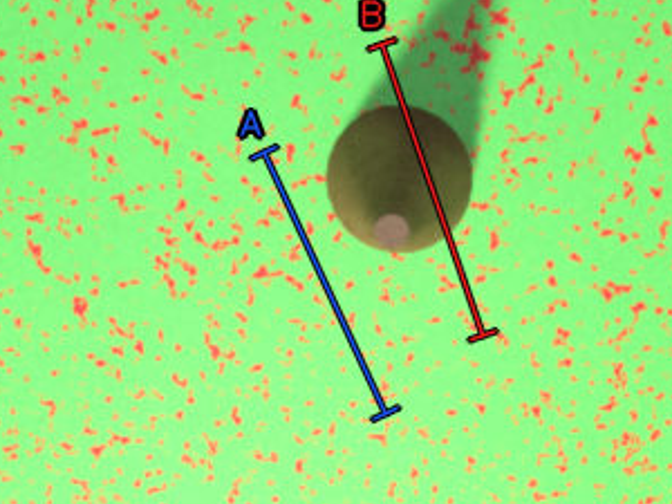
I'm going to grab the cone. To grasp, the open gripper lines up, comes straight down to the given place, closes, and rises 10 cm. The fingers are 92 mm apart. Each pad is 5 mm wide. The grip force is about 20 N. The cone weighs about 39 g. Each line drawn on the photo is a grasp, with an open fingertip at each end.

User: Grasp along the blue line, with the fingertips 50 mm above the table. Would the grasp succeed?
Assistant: No
